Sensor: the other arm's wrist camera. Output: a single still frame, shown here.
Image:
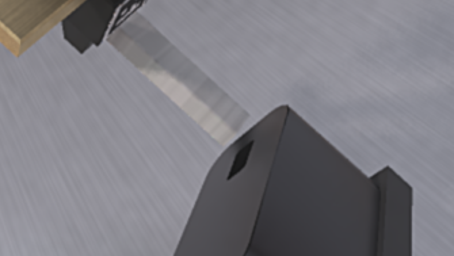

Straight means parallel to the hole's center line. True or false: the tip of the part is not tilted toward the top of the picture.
True

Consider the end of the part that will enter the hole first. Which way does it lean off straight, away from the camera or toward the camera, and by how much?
Toward the camera, 10°

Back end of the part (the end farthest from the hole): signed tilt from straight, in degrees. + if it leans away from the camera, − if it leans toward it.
10°

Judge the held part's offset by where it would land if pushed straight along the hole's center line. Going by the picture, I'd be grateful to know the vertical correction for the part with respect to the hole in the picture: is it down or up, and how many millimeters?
Down, 5.0 mm

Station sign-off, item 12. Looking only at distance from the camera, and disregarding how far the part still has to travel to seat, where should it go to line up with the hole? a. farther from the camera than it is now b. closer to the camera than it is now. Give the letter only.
b

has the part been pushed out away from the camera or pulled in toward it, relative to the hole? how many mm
pushed out away from the camera, 16.8 mm

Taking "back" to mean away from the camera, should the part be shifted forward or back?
forward
